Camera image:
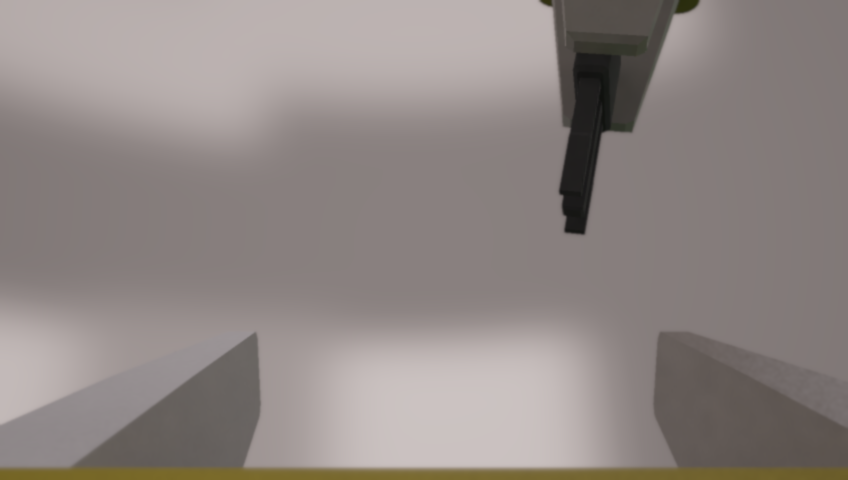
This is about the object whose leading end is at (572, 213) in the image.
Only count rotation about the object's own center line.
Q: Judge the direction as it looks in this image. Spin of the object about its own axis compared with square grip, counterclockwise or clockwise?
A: counterclockwise

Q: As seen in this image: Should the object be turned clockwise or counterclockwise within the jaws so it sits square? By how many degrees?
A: 5° clockwise
